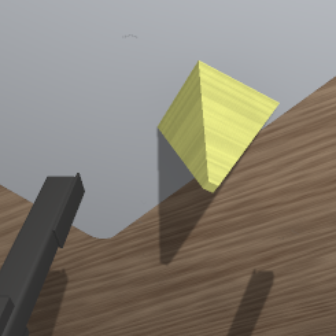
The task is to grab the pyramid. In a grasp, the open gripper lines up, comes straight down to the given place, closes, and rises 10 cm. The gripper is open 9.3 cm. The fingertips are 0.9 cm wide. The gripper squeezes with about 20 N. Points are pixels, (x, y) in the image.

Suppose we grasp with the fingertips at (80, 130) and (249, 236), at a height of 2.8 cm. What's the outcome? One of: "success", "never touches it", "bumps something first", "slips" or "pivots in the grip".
never touches it
